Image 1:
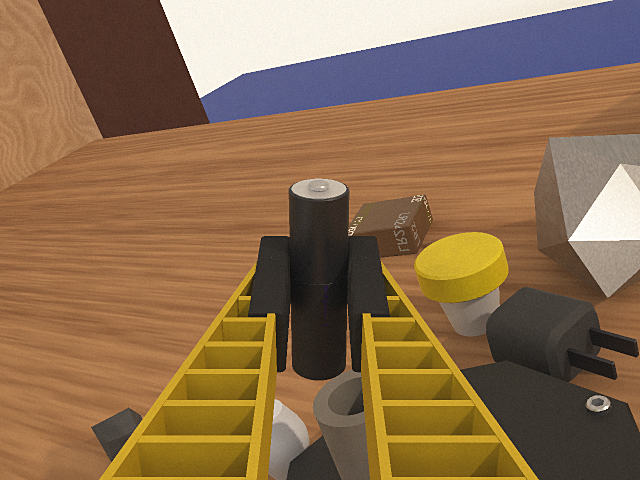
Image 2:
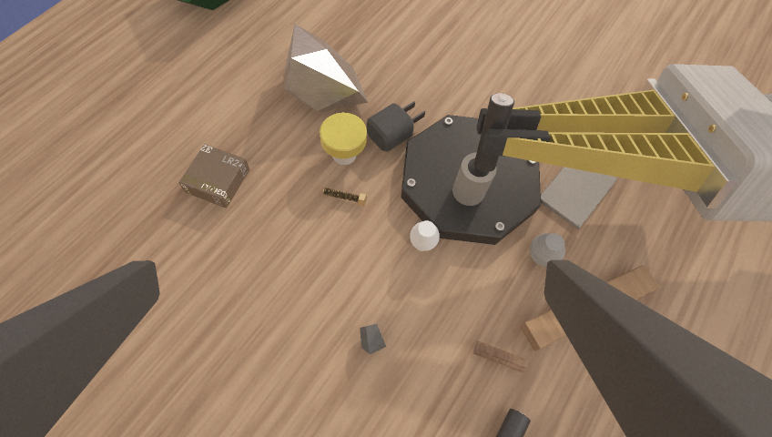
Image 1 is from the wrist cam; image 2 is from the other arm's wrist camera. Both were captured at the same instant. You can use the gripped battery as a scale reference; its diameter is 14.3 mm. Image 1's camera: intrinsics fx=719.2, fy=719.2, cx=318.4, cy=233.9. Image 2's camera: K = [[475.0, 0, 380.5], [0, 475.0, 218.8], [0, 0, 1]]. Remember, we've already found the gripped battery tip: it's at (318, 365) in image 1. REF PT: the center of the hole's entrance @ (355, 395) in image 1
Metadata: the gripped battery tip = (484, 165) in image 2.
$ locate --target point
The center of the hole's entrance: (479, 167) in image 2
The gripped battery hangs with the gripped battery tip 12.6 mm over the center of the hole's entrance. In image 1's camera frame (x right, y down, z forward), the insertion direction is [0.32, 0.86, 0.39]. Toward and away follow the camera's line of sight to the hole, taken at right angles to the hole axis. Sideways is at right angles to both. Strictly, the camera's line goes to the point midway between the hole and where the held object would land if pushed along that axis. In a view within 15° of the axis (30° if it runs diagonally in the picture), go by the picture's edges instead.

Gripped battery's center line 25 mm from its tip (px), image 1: (318, 281)
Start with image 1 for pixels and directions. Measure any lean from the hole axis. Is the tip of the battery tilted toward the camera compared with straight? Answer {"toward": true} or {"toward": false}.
{"toward": false}
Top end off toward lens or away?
toward
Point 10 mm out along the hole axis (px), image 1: (344, 366)
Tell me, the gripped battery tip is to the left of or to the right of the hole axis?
Left
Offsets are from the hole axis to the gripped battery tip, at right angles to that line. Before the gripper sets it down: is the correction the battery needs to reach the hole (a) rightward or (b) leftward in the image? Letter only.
a
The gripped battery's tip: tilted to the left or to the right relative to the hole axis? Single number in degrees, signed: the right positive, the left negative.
-18
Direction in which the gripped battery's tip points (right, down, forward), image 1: [0.00, 0.91, 0.42]
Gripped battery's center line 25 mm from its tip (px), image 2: (493, 134)
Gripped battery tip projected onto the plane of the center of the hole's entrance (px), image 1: (333, 402)
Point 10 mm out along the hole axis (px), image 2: (482, 159)
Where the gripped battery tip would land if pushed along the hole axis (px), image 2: (480, 175)
